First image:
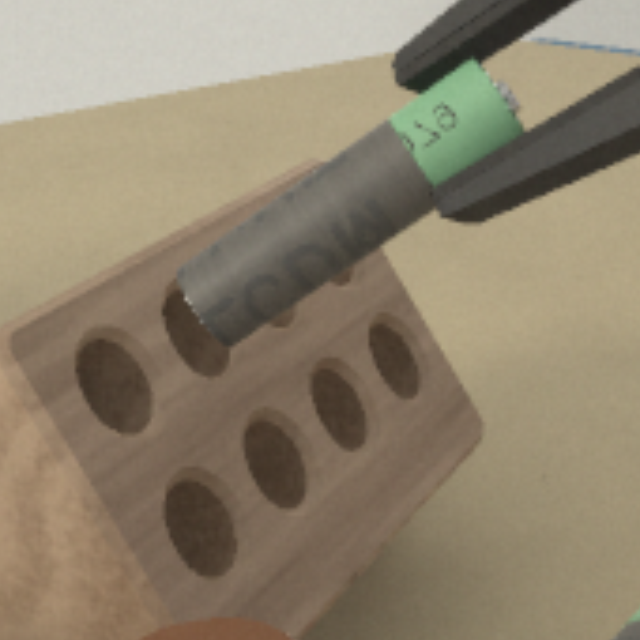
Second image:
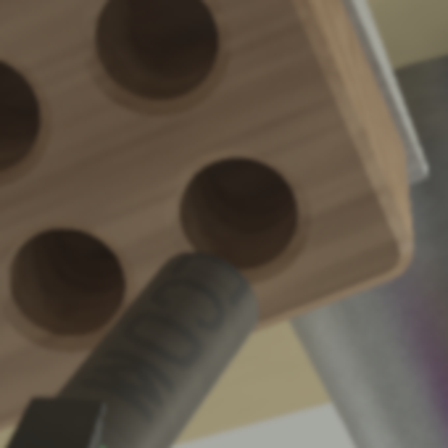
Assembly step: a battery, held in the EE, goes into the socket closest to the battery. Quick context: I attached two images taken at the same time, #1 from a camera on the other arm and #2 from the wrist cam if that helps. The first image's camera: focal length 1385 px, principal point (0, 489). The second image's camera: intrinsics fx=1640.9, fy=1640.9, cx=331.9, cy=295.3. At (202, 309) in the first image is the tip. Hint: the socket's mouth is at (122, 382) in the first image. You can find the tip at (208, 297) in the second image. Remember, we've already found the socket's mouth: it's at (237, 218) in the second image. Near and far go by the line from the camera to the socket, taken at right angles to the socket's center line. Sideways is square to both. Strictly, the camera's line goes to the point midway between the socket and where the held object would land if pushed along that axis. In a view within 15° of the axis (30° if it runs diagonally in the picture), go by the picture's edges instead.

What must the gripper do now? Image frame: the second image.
Tilt the battery's back end 16 degrees right and 17 degrees to the near side, pivoting on its tip. Move the battery 2 mm right and 5 mm to the near side. Then push it straight in.
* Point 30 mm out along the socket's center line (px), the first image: (267, 299)
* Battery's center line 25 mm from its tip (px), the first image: (346, 209)
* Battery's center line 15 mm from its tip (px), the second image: (157, 364)
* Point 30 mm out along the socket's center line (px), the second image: (220, 301)
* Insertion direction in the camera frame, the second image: [0.02, -0.37, 0.93]
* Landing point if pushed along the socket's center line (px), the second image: (219, 251)
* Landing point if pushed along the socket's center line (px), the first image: (126, 354)
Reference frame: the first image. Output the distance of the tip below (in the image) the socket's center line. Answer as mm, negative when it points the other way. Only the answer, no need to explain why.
-4
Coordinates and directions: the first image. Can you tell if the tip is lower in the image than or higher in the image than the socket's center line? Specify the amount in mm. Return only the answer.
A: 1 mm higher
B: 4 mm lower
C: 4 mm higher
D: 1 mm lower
C
